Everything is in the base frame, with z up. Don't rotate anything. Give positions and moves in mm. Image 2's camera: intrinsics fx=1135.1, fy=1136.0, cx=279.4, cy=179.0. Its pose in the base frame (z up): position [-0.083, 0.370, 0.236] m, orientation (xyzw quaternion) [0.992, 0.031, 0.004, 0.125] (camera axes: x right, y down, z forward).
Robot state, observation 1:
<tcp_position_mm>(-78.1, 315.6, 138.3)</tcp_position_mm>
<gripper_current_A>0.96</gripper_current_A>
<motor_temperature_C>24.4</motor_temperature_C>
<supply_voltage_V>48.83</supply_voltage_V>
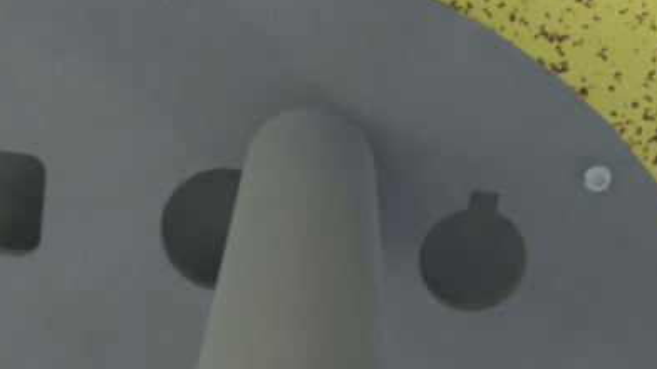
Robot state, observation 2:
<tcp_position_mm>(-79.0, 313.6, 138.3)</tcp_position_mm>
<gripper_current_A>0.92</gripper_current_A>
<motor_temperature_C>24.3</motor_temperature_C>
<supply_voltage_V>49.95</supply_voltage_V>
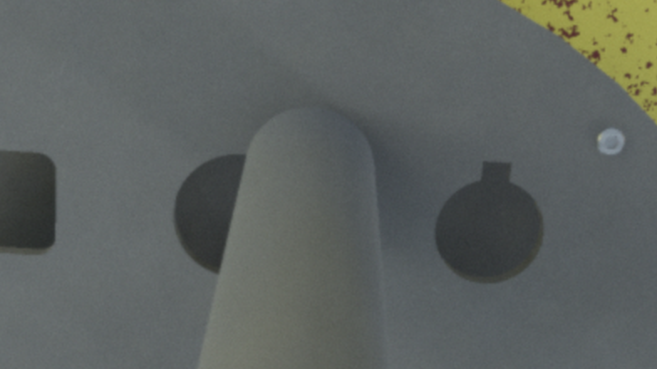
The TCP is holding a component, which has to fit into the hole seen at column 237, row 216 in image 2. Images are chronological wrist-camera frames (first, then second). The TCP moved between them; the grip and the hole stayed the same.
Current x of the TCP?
-79.0
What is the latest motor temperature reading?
24.3 C
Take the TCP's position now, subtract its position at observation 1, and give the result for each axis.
(-0.9, -2.0, 0.0)
